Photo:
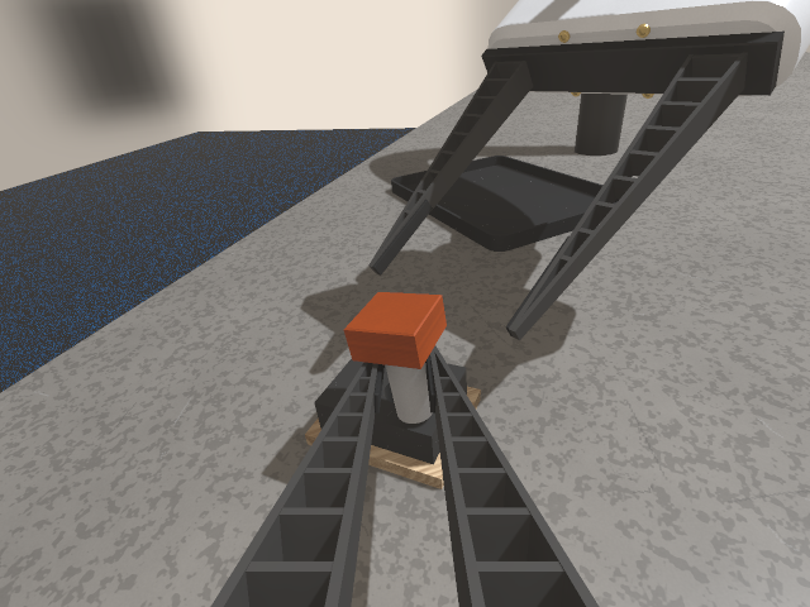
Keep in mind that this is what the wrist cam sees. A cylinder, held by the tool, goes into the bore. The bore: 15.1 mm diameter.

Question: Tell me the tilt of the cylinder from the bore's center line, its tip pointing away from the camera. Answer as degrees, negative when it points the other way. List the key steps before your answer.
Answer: If it were straight, the cylinder would be seen about 45° from end-on
It's seen about 48° from end-on
Its rear end leans 48 - 45 = 3° away from the camera, so its tip points toward the camera
=> -3
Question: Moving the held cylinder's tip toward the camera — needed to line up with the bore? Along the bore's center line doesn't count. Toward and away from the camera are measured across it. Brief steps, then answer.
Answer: Tip at (415, 410), bore at (402, 390)
Gap along the axis ≈ 2.1 mm
Pushed straight in, it lands at (415, 414)
Its miss has a component of 24.7 px toward the camera
Scale that way ≈ 1.85 px/mm
Offset = 24.7 / 1.85 = 13.4 mm
=> no
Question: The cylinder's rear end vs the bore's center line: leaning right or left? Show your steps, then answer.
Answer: Tip at (415, 410)
30 mm back along its center line: (400, 343)
If it were straight, that would be at (409, 344)
The difference has a component of 7.9 px left
At about 3.0 px/mm, that's 7.9 / 3.0 = 2.6 mm
Its rear end leans asin(2.6 / 30) = 5° that way, so its tip points right
=> left
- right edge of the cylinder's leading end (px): (433, 406)
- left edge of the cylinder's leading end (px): (397, 413)
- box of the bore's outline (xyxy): [383, 378, 421, 404]
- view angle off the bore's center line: 48°
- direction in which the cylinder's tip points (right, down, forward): [0.17, 0.86, 0.47]
